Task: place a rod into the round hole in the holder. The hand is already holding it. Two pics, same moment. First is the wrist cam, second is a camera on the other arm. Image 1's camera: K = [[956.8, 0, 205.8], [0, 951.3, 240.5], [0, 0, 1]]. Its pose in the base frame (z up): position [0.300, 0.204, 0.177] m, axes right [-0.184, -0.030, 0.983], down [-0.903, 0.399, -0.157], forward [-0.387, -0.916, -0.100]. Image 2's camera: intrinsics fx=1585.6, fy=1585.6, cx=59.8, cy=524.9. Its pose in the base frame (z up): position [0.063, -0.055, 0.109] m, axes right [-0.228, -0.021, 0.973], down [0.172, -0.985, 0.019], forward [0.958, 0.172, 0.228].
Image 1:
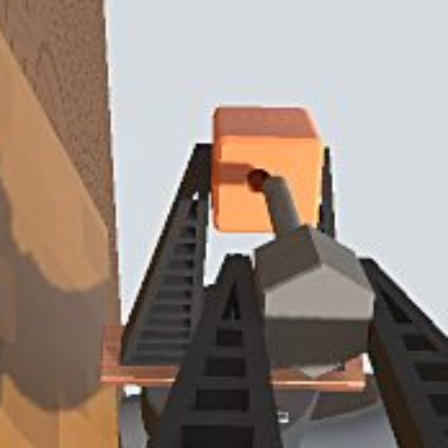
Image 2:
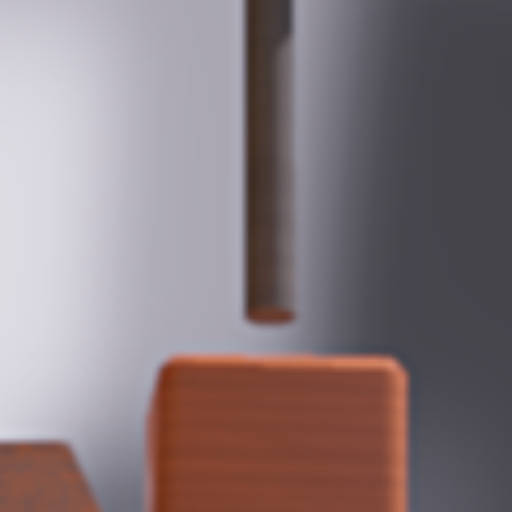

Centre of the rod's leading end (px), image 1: (274, 187)
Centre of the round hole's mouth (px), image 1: (258, 181)
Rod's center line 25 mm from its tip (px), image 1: (285, 222)
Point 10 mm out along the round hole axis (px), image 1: (261, 195)
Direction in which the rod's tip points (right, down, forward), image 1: [-0.02, -0.34, 0.94]
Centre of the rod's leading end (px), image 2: (270, 317)
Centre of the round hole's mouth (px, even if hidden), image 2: (244, 388)
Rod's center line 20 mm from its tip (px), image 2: (269, 154)
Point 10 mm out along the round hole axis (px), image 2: (244, 301)
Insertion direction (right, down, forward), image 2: [-0.03, 0.98, -0.18]
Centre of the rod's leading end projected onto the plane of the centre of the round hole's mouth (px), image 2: (269, 393)
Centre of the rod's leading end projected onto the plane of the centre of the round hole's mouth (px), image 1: (271, 174)
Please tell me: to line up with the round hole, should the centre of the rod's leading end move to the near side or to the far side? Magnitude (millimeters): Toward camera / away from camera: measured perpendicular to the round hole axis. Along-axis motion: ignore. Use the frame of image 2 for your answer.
2.1 mm to the near side
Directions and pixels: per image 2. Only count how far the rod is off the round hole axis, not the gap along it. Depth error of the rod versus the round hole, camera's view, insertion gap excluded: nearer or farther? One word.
farther
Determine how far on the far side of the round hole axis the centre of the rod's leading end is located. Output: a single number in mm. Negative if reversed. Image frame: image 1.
-0.9
